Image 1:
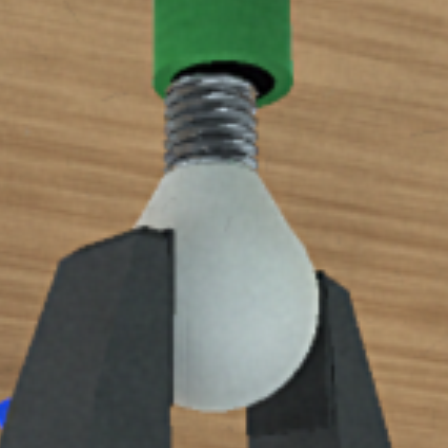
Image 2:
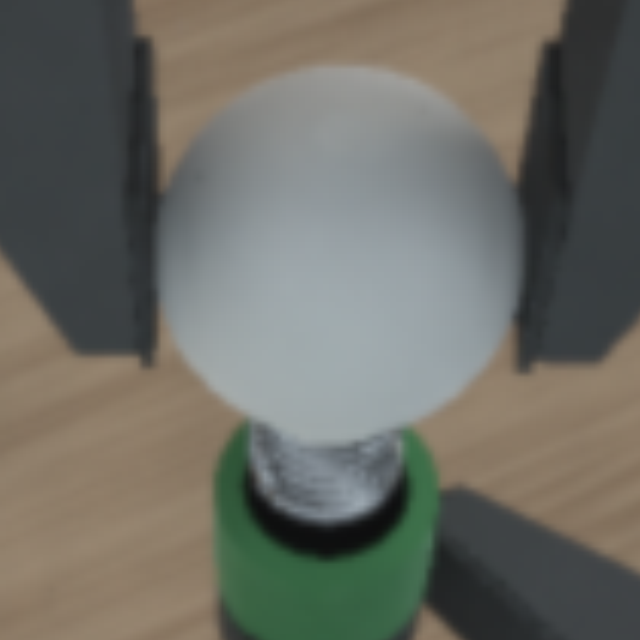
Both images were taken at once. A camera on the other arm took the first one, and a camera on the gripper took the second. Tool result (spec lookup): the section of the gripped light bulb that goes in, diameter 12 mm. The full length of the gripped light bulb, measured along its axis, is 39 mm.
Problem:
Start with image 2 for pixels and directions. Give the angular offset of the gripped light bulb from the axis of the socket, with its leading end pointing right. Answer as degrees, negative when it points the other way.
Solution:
0
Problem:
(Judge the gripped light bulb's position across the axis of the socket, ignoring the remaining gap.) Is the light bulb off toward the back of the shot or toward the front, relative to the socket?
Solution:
Toward the back
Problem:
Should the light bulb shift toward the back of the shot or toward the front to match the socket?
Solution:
Toward the front
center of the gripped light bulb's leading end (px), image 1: (210, 91)
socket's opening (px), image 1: (222, 84)
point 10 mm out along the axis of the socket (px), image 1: (223, 159)
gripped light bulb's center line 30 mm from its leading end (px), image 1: (212, 329)
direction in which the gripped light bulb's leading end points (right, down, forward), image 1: [0.00, -0.92, 0.40]
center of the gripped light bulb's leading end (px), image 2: (325, 460)
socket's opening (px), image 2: (326, 486)
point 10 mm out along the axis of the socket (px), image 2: (331, 418)
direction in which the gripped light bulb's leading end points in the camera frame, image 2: [0.03, 0.47, 0.88]
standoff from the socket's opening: 0.2 mm
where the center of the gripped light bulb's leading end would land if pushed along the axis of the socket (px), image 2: (325, 461)
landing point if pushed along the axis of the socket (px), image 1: (210, 90)
